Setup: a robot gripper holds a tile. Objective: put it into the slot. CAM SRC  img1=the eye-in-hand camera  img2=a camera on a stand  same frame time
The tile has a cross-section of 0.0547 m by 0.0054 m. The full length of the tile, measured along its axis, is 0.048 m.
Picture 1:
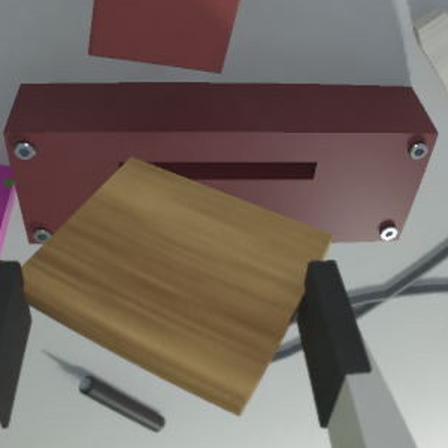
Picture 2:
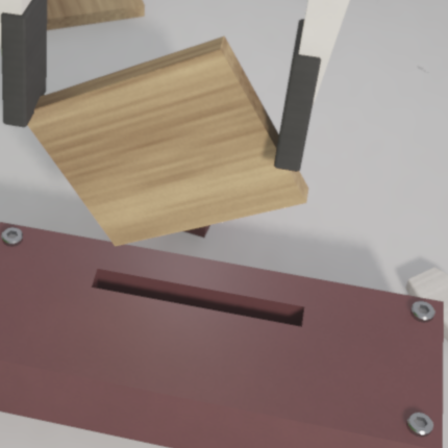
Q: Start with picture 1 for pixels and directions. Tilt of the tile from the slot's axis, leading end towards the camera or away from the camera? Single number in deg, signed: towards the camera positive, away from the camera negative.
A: -6

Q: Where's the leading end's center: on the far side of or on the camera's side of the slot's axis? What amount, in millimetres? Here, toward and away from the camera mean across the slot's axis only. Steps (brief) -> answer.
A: Picture 1: leading end at [226, 201], slot at [218, 171]
Picture 2: leading end at [207, 218], slot at [196, 297]
Let g be the gap along the axis, d the offset away from picture 1's camera, and s the offset to the right in picture 1
s ≈ 1.1 mm
In picture 1 it looks 7.5 mm out along the axis: 0.67 g + 0.74 d = 7.5
In picture 2 it looks 20.2 mm out along the axis: 0.63 g - 0.78 d + 0.05 s = 20.2
Solving: g = 21.0 mm, d = -8.9 mm
=> camera's side, 8.9 mm

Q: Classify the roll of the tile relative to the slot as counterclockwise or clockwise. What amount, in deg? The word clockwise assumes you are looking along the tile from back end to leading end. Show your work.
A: Across its leading end, its midline runs from [132, 164] to [330, 242]
Matched to the slot, that would run from [132, 164] to [330, 242]
So it's rolled about 0°
=> 0°

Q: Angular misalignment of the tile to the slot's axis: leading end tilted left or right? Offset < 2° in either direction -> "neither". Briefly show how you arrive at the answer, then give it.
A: Leading end at [226, 201]
30 mm back along its center line: [163, 285]
If it were straight, that would be at [236, 302]
The difference has a component of 72.0 px left
At about 4.76 px/mm, that's 72.0 / 4.76 = 15.1 mm
Its back end leans asin(15.1 / 30) = 30° that way, so its leading end points right
=> right

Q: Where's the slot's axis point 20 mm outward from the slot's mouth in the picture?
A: [224, 223]

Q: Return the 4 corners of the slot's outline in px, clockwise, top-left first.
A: [118, 162], [317, 161], [313, 179], [119, 180]

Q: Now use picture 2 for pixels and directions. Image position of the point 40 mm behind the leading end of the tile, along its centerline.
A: [133, 103]

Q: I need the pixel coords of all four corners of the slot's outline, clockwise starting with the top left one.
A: [97, 268], [304, 306], [302, 327], [91, 287]

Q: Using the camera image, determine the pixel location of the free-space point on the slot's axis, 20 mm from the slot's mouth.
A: [202, 247]

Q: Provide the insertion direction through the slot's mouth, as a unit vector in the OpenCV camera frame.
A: [0.01, 0.70, 0.72]

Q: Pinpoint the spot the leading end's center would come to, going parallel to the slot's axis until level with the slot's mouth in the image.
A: [201, 271]

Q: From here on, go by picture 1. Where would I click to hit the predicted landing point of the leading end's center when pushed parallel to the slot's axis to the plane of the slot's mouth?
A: [220, 146]

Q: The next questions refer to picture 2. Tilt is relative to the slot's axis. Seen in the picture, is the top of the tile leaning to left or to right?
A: left
